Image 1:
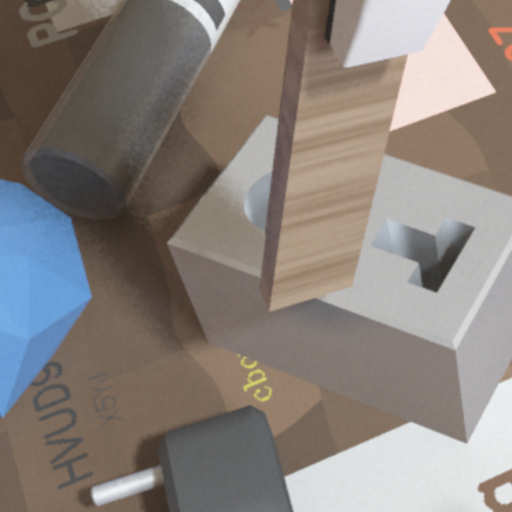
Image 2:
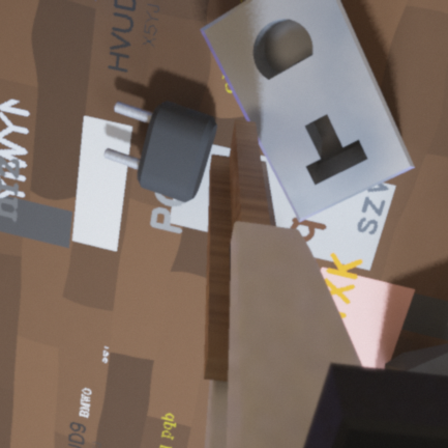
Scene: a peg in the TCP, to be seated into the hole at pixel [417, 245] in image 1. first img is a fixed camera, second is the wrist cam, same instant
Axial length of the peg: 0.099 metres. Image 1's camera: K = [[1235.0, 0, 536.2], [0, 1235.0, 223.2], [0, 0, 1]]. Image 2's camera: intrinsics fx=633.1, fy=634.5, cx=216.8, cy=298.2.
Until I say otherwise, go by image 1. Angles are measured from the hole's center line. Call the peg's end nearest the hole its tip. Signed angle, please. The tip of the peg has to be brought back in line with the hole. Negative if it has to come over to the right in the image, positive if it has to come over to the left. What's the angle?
-14°
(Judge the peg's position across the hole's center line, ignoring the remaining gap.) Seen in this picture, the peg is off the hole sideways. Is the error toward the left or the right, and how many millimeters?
Toward the left, 26 mm
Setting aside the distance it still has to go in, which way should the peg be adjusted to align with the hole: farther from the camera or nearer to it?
Farther
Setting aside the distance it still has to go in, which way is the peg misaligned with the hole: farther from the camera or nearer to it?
Nearer
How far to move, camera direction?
9 mm away from the camera.
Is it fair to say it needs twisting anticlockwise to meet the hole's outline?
Yes
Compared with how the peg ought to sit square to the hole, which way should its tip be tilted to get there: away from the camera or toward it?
Toward it
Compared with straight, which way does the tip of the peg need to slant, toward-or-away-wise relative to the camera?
Toward the camera
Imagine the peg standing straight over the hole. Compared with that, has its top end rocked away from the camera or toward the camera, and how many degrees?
Toward the camera, 7 degrees.
